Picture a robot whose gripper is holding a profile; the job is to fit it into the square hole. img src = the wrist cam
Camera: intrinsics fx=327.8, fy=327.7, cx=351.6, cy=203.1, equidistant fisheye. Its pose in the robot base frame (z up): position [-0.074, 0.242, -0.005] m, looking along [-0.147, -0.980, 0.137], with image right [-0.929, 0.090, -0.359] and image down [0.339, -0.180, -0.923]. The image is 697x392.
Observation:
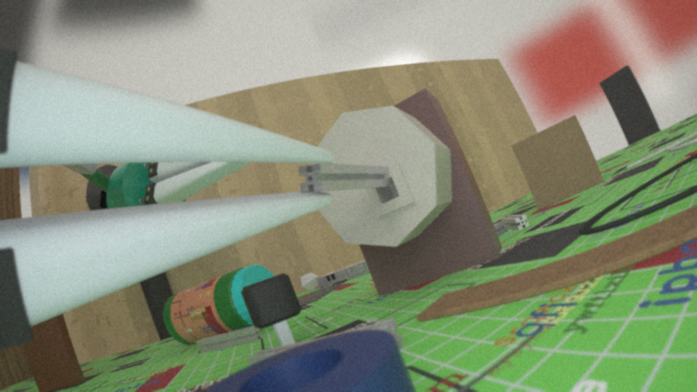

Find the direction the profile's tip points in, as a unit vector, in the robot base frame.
[-0.62, -0.79, 0.01]

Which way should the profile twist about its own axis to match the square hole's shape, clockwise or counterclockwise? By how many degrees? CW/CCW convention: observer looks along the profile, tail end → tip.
counterclockwise, 19°

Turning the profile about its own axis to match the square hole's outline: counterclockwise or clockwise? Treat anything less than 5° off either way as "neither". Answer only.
counterclockwise

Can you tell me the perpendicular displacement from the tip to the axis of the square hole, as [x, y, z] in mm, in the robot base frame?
[-0.4, 0.3, -7.7]

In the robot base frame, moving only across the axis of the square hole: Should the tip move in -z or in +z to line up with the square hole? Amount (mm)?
-z, 8 mm

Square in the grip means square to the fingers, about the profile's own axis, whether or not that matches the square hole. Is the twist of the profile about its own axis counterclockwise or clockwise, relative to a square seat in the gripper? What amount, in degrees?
counterclockwise, 10°

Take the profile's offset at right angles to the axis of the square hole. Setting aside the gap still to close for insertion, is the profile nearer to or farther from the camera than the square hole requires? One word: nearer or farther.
farther

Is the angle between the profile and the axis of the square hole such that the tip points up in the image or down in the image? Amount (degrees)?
up, 1°
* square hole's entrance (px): [386, 190]
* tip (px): [380, 177]
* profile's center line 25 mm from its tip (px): [356, 177]
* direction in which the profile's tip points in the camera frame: [0.50, -0.08, 0.86]
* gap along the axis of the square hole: 0 mm
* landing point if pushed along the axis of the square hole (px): [380, 177]
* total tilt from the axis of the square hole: 1°
